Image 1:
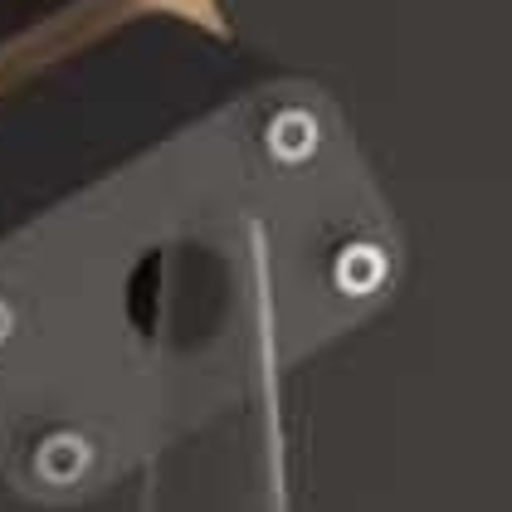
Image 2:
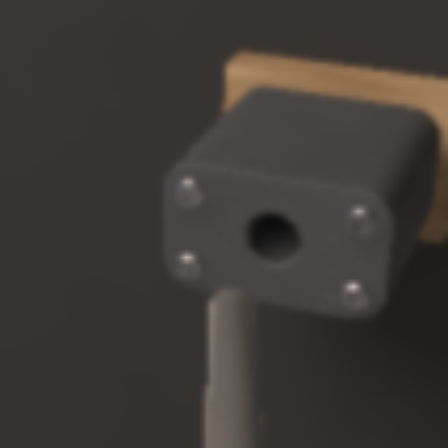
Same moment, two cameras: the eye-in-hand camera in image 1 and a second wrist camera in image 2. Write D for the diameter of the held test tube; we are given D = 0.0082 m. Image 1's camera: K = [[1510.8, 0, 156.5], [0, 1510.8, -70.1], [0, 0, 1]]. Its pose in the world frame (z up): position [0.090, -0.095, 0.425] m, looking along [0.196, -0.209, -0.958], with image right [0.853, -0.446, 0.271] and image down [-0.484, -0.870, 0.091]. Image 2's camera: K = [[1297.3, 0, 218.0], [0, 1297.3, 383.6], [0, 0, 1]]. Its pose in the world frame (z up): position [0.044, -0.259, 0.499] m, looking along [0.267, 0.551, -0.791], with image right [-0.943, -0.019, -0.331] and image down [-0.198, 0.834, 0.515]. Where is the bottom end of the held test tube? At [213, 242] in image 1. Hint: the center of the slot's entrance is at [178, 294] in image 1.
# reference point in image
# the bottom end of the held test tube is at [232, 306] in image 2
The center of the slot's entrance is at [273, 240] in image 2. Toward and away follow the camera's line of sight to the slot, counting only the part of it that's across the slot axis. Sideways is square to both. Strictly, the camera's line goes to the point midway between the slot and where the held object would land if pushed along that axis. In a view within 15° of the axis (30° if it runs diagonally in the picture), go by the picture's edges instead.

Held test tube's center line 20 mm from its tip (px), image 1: [213, 368]
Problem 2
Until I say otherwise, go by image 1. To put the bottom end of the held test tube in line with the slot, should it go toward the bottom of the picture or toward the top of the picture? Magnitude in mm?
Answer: 8.5 mm down
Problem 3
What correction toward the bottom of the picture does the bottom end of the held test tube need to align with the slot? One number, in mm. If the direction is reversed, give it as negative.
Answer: 8.5
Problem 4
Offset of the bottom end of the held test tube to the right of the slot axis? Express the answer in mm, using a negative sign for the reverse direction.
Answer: -0.7
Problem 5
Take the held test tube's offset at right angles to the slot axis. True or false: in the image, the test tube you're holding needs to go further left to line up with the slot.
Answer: False
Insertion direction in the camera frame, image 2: [0.33, -0.51, 0.79]
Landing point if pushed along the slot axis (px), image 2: [254, 275]
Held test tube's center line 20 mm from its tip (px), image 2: [233, 370]
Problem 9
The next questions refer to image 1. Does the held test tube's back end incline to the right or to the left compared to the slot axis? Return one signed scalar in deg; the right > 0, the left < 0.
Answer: -18
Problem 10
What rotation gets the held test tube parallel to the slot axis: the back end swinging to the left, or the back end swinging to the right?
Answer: Right
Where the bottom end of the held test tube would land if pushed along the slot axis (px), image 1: [171, 202]
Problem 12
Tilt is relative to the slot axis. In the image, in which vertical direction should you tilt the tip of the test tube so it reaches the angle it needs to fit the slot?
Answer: Down
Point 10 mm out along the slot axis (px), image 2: [255, 264]
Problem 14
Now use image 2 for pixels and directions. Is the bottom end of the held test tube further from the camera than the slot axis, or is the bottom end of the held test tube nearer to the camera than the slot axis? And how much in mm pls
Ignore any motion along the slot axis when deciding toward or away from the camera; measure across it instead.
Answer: 8.5 mm further
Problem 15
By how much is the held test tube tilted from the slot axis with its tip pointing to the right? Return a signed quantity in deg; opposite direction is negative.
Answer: -17
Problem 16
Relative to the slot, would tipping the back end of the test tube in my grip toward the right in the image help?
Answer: No
